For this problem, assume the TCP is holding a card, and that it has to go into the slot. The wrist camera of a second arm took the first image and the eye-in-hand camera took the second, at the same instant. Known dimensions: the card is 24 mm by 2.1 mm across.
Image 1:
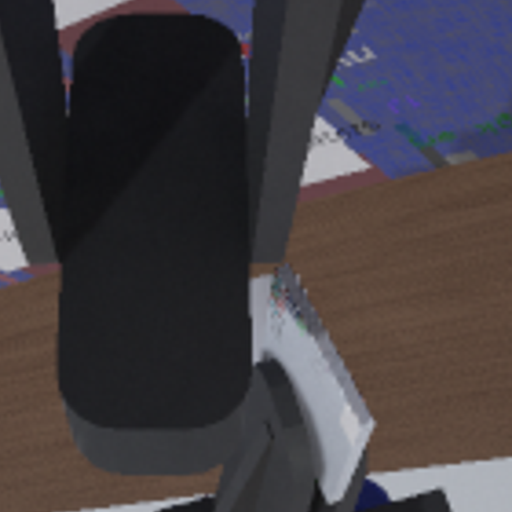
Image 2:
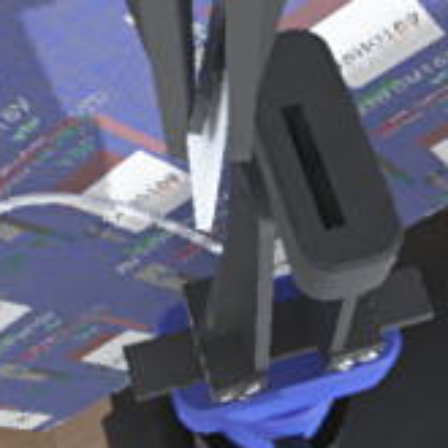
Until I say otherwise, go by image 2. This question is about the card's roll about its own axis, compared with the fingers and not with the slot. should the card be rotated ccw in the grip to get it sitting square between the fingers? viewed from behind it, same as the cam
yes
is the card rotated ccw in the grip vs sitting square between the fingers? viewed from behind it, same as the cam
no
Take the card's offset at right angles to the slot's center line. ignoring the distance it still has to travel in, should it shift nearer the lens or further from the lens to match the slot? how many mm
further from the lens, 6.5 mm
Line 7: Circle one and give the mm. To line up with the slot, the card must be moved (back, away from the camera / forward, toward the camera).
Back, away from the camera, 6.5 mm
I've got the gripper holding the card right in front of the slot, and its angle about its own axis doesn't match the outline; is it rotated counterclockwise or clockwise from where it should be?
It's rotated 24° clockwise from where it should be.
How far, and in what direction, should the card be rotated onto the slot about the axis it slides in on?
24 degrees counterclockwise
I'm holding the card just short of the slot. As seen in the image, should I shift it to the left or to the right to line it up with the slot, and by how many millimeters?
To the right, 16.7 mm
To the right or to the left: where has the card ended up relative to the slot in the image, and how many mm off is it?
To the left, 16.7 mm
